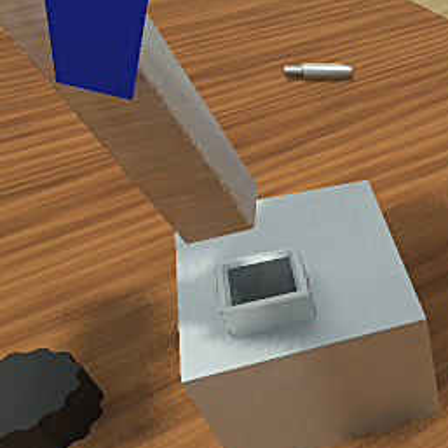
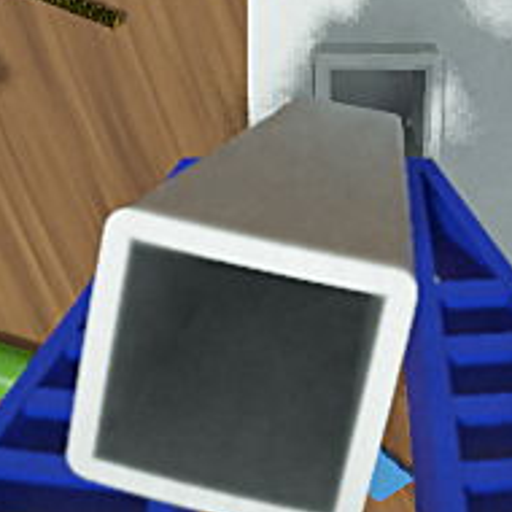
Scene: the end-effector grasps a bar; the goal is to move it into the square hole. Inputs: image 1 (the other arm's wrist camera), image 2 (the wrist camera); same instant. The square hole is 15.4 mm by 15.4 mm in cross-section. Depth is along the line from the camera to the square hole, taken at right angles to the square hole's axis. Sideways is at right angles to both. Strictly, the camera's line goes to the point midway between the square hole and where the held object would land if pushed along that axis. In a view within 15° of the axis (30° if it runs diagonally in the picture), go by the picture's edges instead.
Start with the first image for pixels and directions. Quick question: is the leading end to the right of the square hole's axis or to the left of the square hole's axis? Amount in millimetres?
2 mm left

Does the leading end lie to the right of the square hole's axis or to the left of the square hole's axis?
left

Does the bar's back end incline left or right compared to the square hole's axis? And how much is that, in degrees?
12 degrees left

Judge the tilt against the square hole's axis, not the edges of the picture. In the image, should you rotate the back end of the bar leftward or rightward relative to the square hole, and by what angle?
Rightward, 12°

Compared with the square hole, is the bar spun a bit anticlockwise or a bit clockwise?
clockwise

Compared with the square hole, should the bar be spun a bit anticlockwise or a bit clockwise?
anticlockwise

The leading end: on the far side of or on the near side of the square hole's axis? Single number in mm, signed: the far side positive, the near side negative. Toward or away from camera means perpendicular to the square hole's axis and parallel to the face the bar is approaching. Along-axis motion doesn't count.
-7

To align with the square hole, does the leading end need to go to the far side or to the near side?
far side

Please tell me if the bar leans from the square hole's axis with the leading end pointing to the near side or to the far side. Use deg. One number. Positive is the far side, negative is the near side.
+4

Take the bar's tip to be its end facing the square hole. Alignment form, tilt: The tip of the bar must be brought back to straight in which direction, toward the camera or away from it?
The tip must be brought back 4° toward the camera.

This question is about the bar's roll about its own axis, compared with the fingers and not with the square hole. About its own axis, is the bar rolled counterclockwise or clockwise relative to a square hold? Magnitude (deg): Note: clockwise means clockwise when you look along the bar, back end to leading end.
11 degrees clockwise
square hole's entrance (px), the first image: [260, 277]
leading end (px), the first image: [222, 212]
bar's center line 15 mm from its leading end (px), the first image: [181, 156]
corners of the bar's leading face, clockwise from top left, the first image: [191, 198], [257, 183], [254, 228], [184, 244]
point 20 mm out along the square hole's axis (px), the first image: [233, 211]
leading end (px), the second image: [337, 158]
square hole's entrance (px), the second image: [377, 117]
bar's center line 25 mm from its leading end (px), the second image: [323, 189]
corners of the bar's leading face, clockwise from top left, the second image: [294, 93], [403, 115], [380, 221], [273, 199]
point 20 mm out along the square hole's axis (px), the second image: [387, 157]
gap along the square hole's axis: 25 mm
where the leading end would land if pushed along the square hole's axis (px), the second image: [333, 109]
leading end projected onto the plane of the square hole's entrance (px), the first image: [257, 296]
